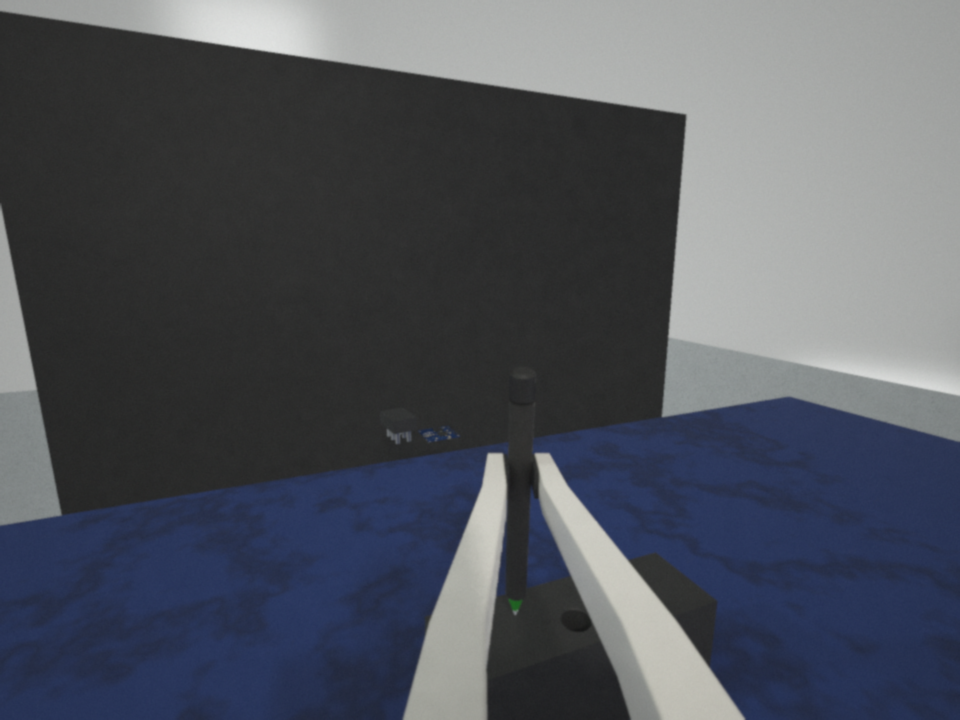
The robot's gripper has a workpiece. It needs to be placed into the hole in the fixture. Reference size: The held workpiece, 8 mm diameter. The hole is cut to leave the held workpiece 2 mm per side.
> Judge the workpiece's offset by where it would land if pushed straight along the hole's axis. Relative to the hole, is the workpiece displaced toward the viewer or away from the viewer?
Toward the viewer
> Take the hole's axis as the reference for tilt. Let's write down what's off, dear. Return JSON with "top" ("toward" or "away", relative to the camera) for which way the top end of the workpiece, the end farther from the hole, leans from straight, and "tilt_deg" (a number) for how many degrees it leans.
{"top": "toward", "tilt_deg": 10}
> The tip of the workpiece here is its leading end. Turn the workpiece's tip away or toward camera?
toward
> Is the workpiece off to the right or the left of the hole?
It's off to the left.
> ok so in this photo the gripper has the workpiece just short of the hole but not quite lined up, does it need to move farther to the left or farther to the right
farther to the right
